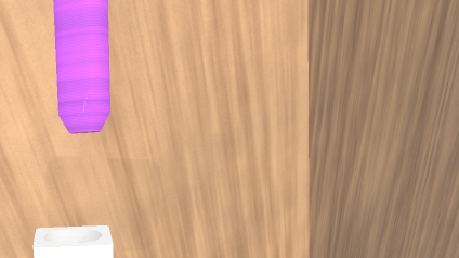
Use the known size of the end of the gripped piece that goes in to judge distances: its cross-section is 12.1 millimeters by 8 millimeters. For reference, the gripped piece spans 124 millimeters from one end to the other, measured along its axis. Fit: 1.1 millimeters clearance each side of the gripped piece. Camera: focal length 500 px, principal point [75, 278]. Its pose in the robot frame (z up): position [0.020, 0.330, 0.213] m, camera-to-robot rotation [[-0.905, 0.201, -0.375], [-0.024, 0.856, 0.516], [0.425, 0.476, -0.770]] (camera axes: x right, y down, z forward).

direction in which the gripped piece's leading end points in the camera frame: [0.04, 0.97, 0.22]
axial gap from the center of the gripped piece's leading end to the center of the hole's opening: 24.5 mm

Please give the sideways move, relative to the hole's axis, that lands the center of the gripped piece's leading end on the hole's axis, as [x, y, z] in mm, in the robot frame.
[3.4, 0.2, -1.3]
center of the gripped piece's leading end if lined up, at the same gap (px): [68, 133]
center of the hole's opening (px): [72, 236]

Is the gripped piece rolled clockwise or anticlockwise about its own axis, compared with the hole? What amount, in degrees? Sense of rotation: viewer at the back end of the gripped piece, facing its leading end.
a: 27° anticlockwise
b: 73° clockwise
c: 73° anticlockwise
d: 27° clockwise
d
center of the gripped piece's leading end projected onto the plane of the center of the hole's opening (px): [87, 235]

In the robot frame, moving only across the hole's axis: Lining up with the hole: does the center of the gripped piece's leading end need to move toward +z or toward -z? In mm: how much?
1.3 mm -z

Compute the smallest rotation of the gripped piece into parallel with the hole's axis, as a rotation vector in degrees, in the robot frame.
[-10, -1, 4]

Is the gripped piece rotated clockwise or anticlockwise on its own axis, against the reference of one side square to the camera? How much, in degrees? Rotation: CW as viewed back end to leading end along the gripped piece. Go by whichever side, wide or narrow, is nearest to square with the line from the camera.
25° clockwise
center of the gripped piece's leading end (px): [84, 132]

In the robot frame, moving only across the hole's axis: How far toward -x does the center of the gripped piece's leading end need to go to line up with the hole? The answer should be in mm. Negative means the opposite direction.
-3.4

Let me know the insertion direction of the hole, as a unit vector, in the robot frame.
[0.00, 0.99, 0.13]

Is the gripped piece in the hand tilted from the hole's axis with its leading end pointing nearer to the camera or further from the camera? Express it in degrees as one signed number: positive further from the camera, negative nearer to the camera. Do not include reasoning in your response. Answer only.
-11

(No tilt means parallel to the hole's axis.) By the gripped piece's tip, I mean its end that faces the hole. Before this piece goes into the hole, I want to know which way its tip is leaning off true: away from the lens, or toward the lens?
Toward the lens
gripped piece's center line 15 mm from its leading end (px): [82, 61]
